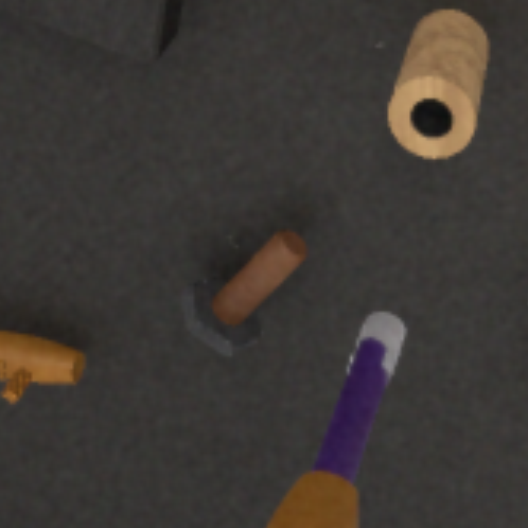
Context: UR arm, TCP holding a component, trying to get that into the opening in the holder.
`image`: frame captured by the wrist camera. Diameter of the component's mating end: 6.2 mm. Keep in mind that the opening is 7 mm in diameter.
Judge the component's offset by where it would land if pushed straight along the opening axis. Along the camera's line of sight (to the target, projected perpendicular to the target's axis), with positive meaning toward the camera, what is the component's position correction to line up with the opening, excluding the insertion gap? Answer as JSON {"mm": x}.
{"mm": 9.9}
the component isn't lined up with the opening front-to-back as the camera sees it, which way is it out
back, away from the camera
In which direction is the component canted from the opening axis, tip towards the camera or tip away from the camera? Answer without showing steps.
towards
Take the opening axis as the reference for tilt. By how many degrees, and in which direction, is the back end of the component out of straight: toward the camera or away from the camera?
3.9°, away from the camera
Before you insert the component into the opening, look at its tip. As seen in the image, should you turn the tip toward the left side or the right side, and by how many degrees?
The left side, 3.6 degrees
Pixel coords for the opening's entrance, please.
[431, 118]
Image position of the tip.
[385, 327]
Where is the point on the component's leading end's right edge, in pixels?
[405, 333]
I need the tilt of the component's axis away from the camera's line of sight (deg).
44.3
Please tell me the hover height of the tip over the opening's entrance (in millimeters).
44.6
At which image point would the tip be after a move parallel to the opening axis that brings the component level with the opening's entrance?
[424, 169]
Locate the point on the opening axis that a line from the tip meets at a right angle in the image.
[392, 272]
